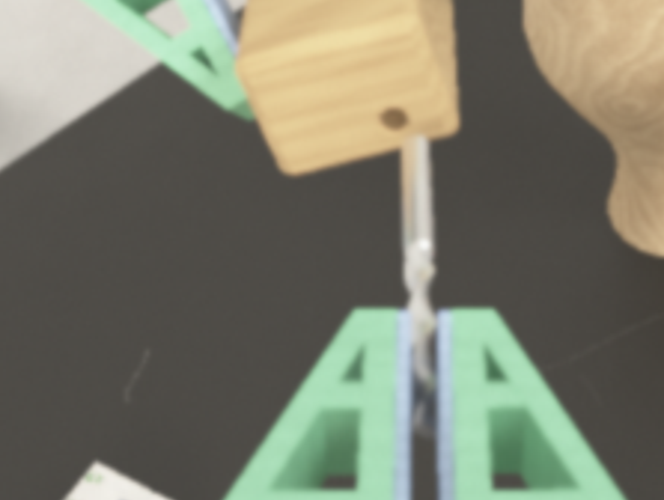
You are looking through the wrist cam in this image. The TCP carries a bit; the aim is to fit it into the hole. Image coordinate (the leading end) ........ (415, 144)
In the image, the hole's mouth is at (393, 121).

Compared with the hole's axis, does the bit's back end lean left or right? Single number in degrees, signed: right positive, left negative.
1
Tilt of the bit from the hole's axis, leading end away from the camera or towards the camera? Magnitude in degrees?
away, 2°
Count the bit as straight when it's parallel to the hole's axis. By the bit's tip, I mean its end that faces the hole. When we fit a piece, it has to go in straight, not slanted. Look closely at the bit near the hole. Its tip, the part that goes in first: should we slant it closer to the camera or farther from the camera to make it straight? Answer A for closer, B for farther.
A
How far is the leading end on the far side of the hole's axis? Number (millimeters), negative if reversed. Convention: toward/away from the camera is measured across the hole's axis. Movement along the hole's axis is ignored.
-1.4
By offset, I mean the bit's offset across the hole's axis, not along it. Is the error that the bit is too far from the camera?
No
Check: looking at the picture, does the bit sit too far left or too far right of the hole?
Too far right
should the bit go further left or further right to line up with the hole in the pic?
further left
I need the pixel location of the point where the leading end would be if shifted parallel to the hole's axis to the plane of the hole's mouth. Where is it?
(414, 112)
